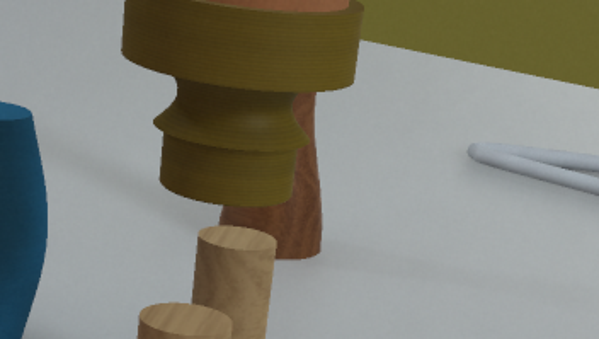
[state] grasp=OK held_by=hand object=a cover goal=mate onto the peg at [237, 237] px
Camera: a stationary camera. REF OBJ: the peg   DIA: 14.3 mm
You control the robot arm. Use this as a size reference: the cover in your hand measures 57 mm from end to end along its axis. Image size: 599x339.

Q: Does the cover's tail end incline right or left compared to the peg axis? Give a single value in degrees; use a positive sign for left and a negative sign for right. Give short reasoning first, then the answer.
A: Leading end at (225, 188)
20 mm back along its center line: (238, 67)
If it were straight, that would be at (238, 67)
The difference has a component of 0.0 px left
At about 6.23 px/mm, that's 0.0 / 6.23 = 0.0 mm
Its tail end leans asin(0.0 / 20) = 0° that way
Answer: 0

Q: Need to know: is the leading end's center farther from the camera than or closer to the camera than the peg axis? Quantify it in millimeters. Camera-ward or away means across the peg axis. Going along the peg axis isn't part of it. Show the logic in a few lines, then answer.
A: Leading end at (225, 188), peg at (237, 237)
Gap along the axis ≈ 13.5 mm
Pushed straight on, it lands at (217, 265)
Its miss has a component of 30.2 px closer to the camera
Scale that way ≈ 1.69 px/mm
Offset = 30.2 / 1.69 = 17.9 mm
Answer: 17.9 mm closer
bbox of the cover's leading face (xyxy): [159, 169, 291, 207]
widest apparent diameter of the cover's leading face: 133 px
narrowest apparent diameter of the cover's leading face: 35 px
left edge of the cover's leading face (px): (159, 180)
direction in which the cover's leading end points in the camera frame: [-0.13, 0.90, 0.41]
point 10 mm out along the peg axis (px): (243, 183)
